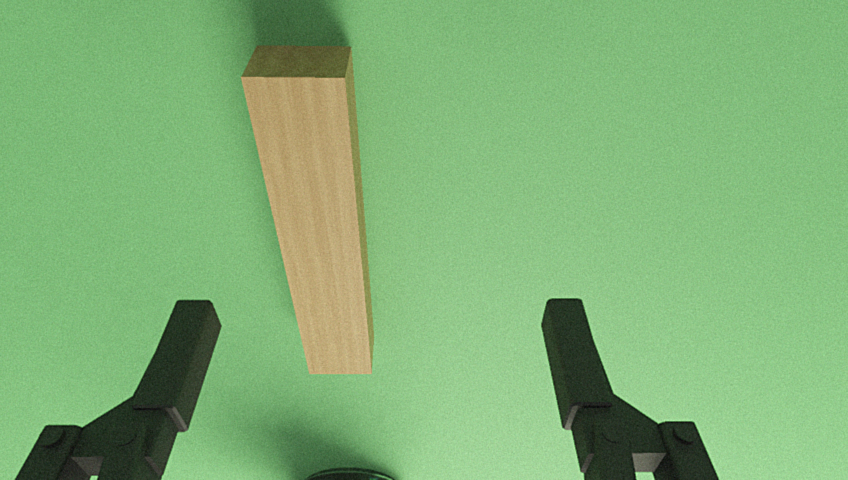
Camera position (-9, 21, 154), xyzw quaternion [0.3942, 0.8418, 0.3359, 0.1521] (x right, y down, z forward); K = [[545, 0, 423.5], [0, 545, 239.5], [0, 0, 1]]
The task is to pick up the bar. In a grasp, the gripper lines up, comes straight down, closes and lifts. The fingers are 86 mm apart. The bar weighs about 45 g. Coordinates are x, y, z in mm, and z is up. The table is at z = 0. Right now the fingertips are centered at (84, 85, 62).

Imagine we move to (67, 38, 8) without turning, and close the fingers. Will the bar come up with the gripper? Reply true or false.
true

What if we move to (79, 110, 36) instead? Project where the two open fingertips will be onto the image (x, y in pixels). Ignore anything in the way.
(323, 270) and (595, 269)

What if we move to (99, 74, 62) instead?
(153, 322) and (474, 321)
